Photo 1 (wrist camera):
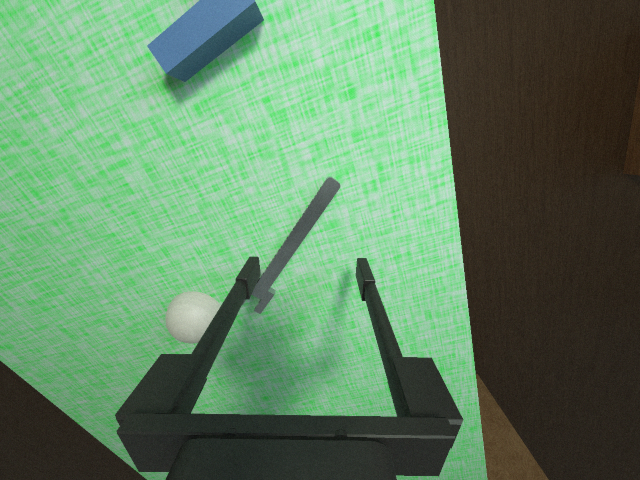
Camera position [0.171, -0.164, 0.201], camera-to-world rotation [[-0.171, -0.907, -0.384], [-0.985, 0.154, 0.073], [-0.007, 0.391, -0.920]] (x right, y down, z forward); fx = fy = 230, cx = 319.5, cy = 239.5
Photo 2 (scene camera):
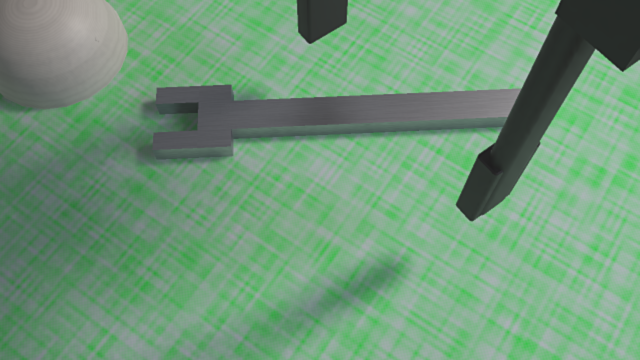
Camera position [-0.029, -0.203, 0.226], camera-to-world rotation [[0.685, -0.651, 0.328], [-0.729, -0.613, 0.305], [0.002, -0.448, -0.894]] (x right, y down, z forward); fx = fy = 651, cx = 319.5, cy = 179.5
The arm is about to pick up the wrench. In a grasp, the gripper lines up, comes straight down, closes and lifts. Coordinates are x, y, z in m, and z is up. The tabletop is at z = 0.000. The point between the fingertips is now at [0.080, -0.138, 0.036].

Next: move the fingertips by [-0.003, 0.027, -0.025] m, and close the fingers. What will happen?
The fingers miss it, and close on air.

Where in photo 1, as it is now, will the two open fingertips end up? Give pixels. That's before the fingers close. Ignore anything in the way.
[239, 260] and [324, 261]

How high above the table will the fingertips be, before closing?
0.011 m

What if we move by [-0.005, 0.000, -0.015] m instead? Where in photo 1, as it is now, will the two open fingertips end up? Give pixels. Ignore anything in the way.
[265, 262] and [354, 263]

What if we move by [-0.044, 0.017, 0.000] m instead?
[254, 310] and [342, 311]

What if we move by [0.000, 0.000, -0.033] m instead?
[268, 249] and [351, 250]
